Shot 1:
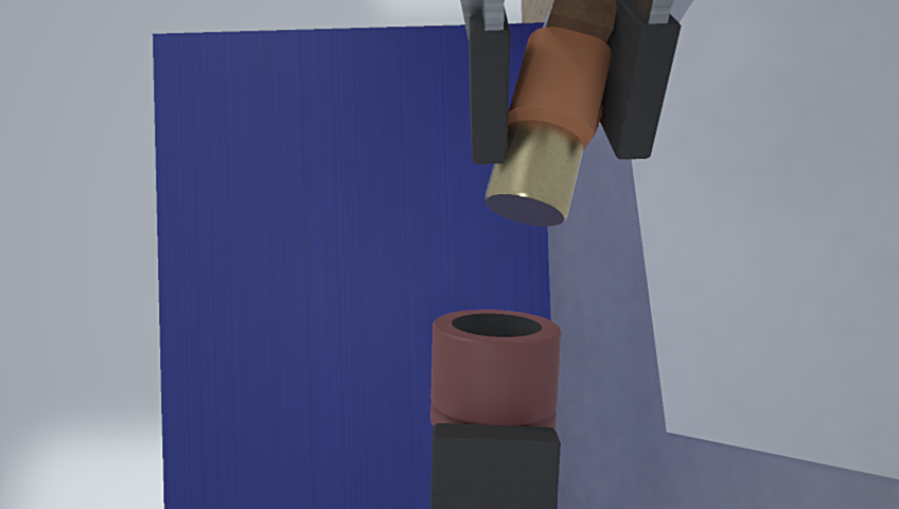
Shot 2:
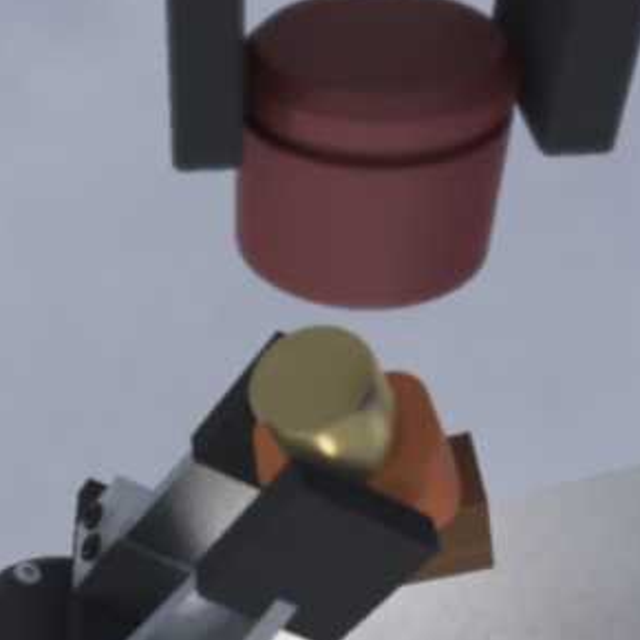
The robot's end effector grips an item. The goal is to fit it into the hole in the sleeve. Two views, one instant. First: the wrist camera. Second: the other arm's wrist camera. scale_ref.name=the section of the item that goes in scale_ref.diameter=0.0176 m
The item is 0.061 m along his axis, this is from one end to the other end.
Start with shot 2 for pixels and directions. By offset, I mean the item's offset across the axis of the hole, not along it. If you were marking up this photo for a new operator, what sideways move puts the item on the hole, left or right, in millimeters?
Right, 4.5 mm
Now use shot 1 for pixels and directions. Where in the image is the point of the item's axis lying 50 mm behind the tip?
(576, 11)
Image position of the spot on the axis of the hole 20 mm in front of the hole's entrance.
(500, 234)
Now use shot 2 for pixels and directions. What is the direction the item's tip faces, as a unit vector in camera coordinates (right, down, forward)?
[-0.41, -0.52, -0.75]
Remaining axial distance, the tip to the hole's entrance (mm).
25.4 mm
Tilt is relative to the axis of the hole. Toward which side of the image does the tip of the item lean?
Left
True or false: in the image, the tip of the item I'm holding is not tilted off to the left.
False
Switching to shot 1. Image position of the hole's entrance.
(496, 324)
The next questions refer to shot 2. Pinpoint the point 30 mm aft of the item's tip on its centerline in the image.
(365, 477)
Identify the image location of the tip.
(310, 377)
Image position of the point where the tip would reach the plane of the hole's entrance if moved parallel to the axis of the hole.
(321, 216)
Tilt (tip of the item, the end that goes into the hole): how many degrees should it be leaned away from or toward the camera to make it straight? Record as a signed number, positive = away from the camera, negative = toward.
17.7°
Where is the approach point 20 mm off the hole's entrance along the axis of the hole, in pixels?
(347, 368)
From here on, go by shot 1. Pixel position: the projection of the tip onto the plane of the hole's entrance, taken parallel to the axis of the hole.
(518, 329)
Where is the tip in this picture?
(524, 211)
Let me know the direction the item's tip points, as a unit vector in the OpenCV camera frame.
[-0.27, 0.94, -0.22]
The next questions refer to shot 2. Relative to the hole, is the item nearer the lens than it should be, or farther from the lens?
Farther
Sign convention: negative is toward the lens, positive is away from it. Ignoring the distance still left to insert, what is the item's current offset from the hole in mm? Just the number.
3.9
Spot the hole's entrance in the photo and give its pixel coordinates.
(359, 236)
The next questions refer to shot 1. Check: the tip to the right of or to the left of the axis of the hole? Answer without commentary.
Right
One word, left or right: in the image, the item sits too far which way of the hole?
right
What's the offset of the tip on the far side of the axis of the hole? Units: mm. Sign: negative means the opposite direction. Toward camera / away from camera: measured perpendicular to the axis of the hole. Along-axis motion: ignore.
-3.4
